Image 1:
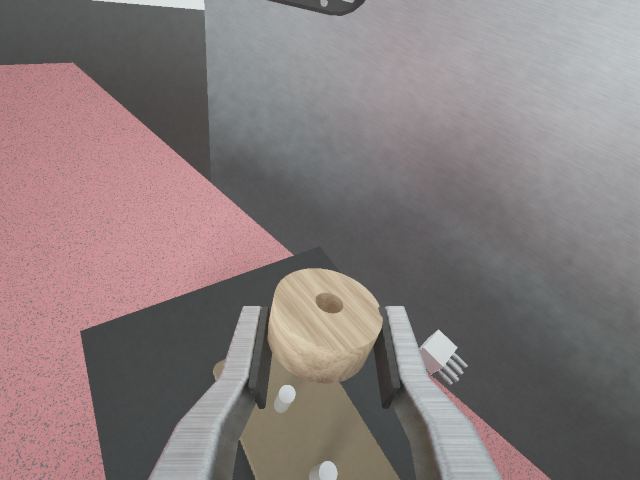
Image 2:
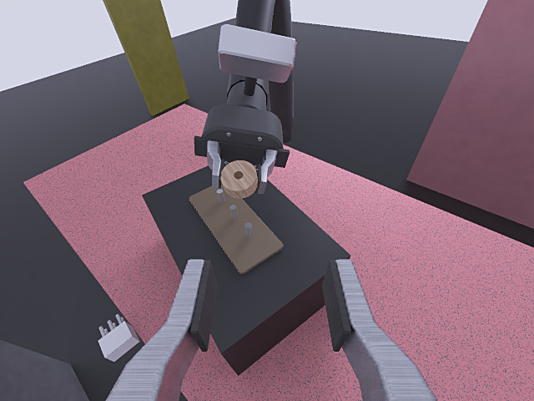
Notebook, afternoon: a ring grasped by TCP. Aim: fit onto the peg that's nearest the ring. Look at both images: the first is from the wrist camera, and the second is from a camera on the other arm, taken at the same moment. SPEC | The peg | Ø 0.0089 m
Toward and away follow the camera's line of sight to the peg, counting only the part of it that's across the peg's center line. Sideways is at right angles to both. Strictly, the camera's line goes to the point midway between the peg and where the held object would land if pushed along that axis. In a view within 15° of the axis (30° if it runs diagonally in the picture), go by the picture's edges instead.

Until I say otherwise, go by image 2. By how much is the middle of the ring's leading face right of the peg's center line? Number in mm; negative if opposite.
0.4

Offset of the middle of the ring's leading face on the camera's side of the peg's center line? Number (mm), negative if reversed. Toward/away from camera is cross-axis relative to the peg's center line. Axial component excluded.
0.5

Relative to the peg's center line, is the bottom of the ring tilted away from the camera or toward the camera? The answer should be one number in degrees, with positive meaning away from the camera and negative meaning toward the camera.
16

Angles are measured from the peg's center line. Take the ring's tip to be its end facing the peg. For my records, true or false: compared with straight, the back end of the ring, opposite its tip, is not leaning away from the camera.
True
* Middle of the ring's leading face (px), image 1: [318, 335]
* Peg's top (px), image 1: [287, 393]
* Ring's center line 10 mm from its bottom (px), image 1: [325, 315]
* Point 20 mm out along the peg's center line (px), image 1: [293, 382]
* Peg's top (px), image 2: [248, 225]
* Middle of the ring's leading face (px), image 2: [240, 183]
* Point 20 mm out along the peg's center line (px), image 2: [246, 215]
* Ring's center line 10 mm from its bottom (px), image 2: [239, 178]
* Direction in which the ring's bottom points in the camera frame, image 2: [0.05, 0.46, 0.88]
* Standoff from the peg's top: 71.2 mm
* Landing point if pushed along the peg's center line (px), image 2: [248, 225]
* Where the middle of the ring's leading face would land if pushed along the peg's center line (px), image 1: [286, 392]
